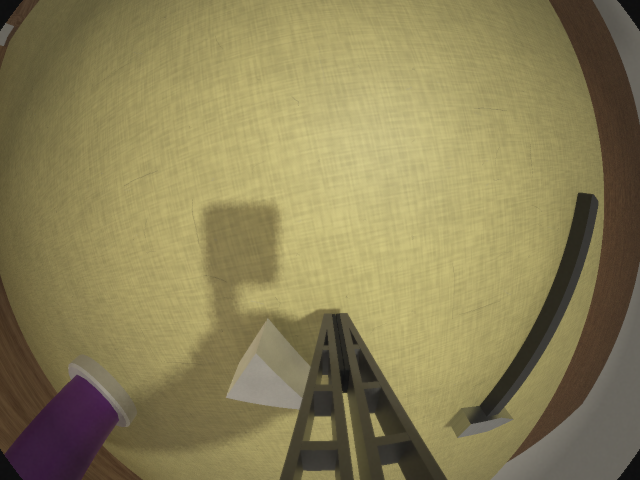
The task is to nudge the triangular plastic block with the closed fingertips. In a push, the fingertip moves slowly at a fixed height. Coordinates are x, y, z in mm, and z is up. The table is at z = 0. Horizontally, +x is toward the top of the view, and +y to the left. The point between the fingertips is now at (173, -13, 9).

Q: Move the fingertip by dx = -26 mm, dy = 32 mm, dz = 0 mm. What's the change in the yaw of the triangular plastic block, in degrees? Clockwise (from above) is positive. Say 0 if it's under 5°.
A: 0

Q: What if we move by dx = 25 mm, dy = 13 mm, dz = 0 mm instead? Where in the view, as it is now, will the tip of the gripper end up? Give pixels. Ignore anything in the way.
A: (308, 279)

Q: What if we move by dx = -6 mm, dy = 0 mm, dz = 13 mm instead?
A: (336, 350)
